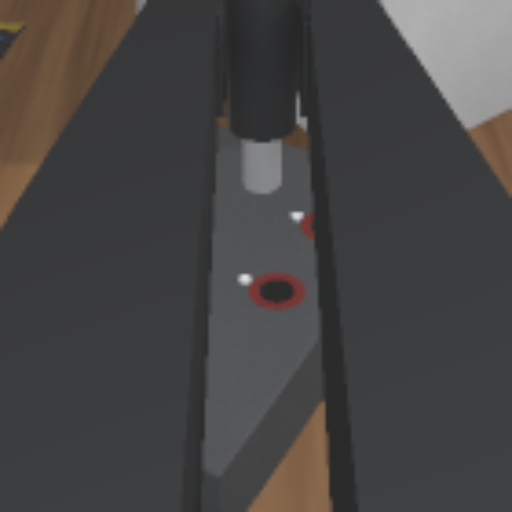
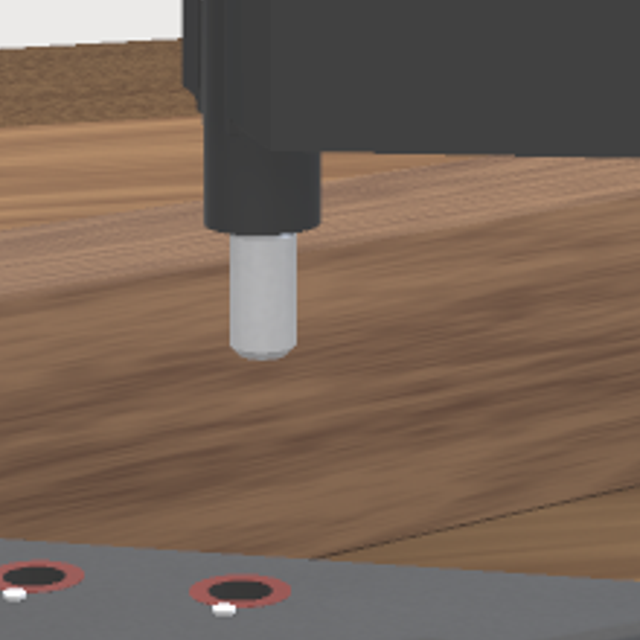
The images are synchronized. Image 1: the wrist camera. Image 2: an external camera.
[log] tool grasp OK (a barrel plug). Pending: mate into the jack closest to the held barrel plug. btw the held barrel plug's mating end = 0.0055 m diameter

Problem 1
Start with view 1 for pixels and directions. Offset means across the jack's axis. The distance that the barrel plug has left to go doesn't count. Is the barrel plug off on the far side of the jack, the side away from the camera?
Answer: No

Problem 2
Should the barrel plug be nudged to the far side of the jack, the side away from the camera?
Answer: Yes

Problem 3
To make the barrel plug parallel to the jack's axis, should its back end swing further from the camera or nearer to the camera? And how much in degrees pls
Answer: 0 degrees

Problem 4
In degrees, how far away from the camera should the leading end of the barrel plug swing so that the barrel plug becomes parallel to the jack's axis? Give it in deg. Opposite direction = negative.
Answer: 0

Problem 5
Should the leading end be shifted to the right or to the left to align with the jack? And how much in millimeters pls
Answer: right, 2.4 mm

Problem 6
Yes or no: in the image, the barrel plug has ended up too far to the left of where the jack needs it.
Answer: Yes
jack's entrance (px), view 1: (276, 291)
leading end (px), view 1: (262, 186)
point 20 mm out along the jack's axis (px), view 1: (278, 189)
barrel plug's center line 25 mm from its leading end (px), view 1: (262, 35)
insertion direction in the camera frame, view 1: [0.00, 0.90, 0.44]
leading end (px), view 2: (263, 354)
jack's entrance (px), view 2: (240, 591)
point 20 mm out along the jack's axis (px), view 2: (238, 367)
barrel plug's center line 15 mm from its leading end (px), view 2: (262, 174)
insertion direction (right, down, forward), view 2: [0.03, 0.92, 0.40]
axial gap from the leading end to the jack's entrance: 21.6 mm
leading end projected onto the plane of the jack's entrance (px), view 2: (264, 598)
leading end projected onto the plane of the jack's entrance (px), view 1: (261, 297)
